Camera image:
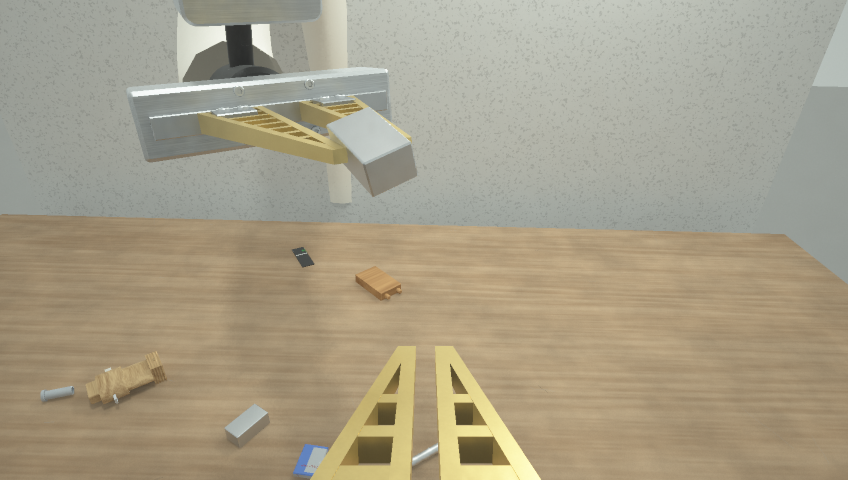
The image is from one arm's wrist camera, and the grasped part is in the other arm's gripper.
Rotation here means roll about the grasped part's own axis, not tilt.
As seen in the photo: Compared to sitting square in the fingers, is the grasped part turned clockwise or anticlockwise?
anticlockwise
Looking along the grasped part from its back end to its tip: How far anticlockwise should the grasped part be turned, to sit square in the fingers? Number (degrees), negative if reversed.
16
